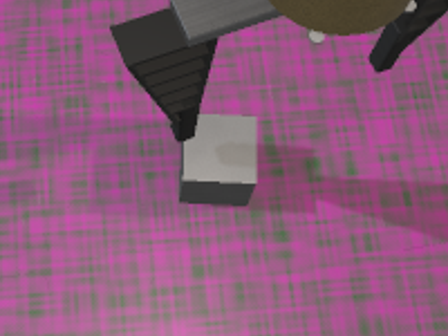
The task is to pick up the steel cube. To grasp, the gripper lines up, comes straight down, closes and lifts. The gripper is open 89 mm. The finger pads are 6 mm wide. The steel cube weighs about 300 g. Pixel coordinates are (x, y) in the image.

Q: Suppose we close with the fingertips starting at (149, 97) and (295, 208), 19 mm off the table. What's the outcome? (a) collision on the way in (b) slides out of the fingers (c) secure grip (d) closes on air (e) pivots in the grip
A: c
